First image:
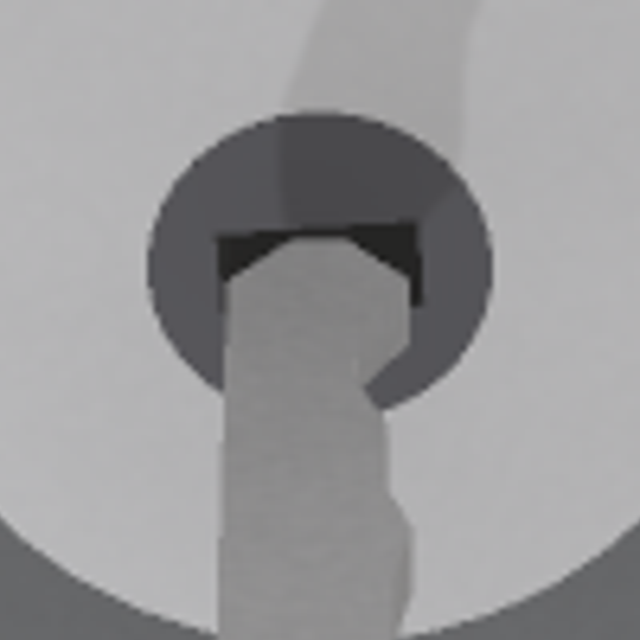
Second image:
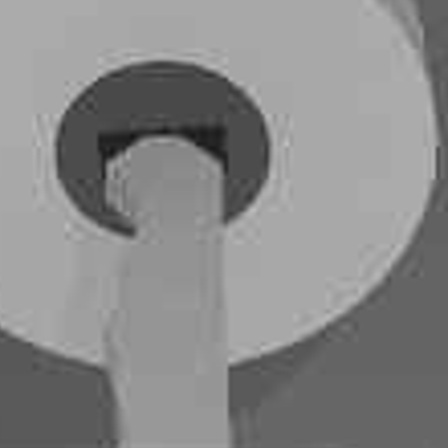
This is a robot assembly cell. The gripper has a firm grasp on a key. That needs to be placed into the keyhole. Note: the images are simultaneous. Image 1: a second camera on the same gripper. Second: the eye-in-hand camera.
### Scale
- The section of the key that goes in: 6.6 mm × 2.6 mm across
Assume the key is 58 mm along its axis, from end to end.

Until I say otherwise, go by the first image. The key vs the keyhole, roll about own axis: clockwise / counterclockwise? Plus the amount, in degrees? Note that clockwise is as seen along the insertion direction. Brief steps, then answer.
Across its leading end, its midline runs from (292, 271) to (347, 271)
Matched to the keyhole, that would run from (292, 273) to (347, 269)
So it's rolled about 4° clockwise
Answer: 4 deg clockwise
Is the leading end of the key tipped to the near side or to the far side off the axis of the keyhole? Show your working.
If it were straight, the key would be seen about 27° from end-on
It's seen about 29° from end-on
Its tail end leans 29 - 27 = 2° to the far side, so its leading end points to the near side
Answer: near side
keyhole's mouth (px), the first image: (320, 269)
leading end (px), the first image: (320, 271)
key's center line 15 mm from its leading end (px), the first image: (320, 491)
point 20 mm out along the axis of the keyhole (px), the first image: (318, 542)
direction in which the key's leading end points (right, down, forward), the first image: [0.00, -0.51, 0.86]
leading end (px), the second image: (162, 155)
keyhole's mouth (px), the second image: (162, 153)
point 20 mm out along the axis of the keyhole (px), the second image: (164, 364)
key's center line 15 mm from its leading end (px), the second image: (162, 298)
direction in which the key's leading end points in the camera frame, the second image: [0.00, -0.51, 0.86]
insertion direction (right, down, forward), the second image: [0.00, -0.56, 0.83]
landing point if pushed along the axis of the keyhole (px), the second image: (162, 153)
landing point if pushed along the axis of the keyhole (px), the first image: (320, 268)
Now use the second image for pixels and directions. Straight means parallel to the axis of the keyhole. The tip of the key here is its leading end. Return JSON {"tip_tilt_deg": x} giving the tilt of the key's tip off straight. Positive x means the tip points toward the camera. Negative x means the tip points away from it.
{"tip_tilt_deg": -3}
